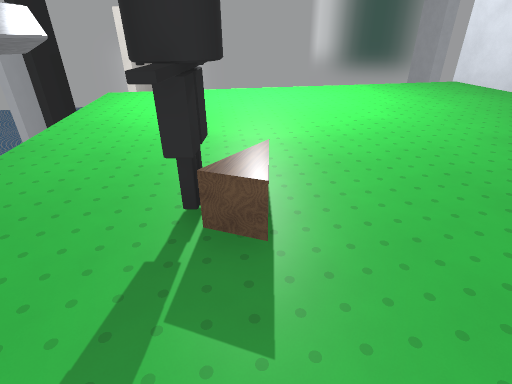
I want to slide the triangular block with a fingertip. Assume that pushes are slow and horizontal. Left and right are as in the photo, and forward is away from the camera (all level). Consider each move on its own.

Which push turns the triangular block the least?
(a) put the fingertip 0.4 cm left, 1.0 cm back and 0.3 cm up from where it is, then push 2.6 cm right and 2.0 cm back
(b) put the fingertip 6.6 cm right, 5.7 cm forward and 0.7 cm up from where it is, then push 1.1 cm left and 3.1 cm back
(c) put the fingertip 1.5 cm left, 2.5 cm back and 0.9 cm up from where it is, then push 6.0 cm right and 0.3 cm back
(b)

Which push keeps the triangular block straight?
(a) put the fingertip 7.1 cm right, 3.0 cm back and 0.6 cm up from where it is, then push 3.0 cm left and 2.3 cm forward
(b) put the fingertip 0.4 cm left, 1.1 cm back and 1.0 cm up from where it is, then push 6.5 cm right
(a)

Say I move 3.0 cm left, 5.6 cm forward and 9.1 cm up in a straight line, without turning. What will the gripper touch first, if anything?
Nothing

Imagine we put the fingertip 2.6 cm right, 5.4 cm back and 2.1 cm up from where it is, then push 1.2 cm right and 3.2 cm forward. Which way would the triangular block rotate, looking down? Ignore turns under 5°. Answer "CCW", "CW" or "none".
none

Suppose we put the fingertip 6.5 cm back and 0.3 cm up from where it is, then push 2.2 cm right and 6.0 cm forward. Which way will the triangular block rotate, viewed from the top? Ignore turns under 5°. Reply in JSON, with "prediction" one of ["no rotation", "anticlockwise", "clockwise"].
{"prediction": "clockwise"}

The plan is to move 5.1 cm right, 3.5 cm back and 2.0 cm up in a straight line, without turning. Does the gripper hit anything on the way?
Yes.

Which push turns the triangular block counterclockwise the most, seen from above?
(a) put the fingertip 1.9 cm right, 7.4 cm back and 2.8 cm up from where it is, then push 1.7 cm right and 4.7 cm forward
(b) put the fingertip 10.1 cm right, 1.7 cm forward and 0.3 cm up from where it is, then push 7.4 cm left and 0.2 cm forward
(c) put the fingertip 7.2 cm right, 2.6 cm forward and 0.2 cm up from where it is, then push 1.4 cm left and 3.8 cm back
(b)
